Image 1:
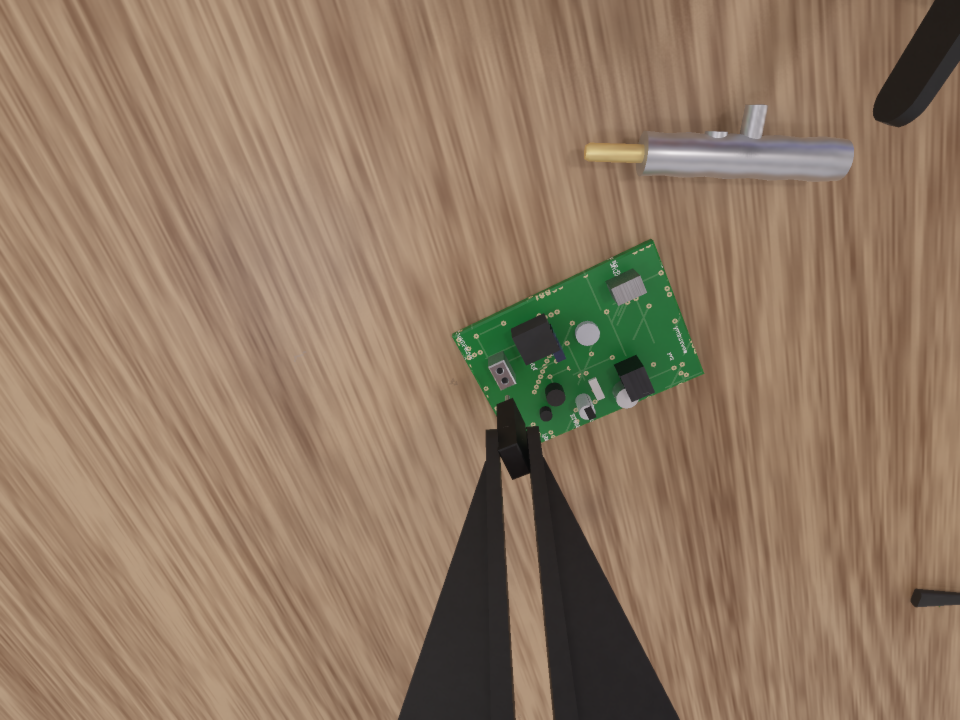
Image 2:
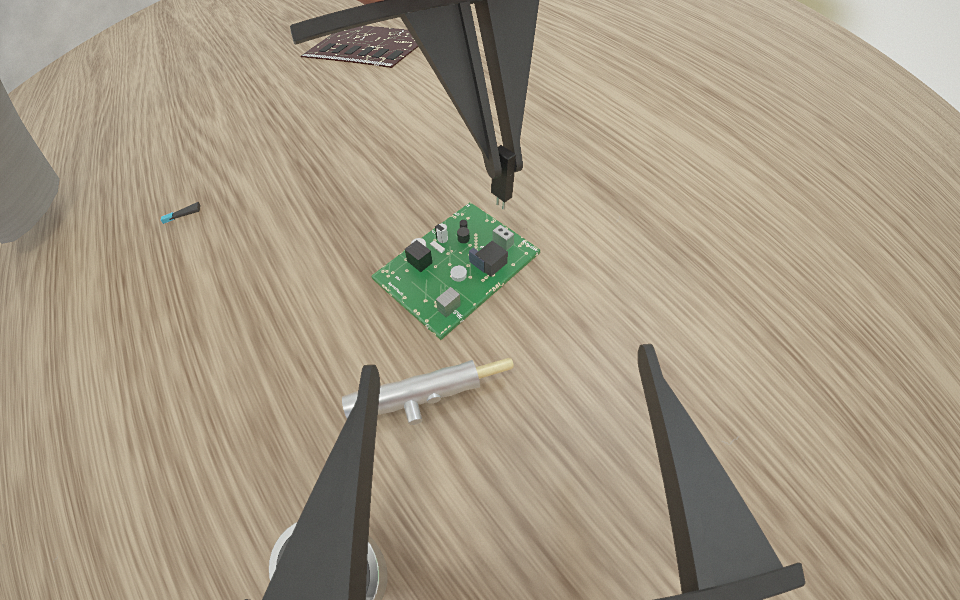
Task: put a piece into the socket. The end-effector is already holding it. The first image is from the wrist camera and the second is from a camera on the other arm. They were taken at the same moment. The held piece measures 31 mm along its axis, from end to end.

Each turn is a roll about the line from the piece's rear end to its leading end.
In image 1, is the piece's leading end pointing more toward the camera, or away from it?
away
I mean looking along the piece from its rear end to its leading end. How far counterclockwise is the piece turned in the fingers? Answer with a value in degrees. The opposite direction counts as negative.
19
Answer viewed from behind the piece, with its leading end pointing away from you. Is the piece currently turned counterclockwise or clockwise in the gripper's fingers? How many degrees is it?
counterclockwise, 19 degrees
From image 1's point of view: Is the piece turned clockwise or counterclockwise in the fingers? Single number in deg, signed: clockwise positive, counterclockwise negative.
-19
